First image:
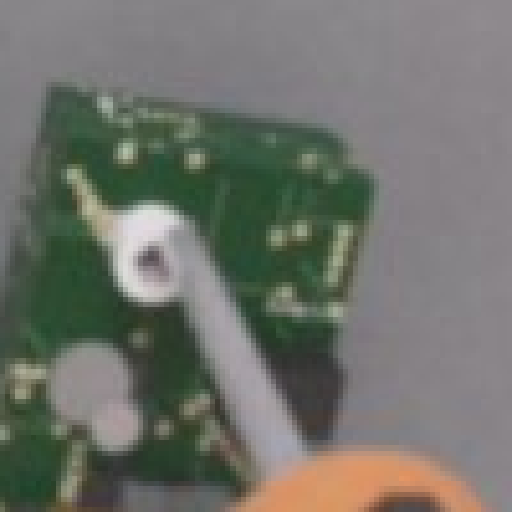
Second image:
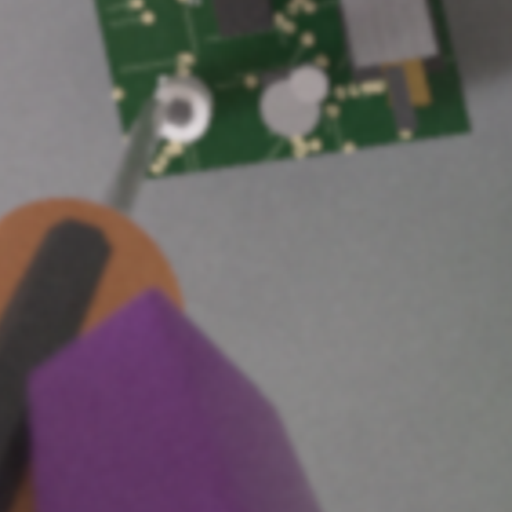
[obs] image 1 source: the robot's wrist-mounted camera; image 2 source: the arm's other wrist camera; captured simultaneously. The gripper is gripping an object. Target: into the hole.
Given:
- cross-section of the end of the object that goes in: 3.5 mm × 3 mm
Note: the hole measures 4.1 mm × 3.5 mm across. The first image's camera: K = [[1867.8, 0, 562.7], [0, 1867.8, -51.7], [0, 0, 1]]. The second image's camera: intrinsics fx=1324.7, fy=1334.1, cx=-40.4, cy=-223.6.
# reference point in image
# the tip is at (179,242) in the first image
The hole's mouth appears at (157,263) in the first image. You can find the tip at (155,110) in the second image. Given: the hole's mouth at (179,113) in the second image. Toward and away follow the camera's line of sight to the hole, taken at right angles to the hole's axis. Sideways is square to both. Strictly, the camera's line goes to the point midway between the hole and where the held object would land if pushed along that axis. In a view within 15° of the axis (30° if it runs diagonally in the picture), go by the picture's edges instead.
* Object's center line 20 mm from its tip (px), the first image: (220,330)
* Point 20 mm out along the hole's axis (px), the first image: (194,353)
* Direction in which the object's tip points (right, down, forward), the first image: [-0.34, -0.19, 0.92]
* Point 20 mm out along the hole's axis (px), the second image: (162,162)
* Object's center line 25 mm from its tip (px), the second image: (129,173)
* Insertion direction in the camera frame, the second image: [0.25, -0.02, 0.97]
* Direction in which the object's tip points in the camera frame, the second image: [0.25, -0.02, 0.97]
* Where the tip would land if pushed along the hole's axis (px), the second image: (157,107)
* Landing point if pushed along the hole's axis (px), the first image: (176,236)

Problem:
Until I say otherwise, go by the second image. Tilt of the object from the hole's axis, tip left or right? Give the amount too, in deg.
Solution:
0°

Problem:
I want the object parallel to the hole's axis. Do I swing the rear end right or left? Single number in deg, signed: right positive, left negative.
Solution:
0

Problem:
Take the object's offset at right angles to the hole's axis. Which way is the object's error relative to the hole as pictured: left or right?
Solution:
Left

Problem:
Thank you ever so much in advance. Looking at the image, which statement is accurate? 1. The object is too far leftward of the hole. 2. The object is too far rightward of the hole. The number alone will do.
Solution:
1
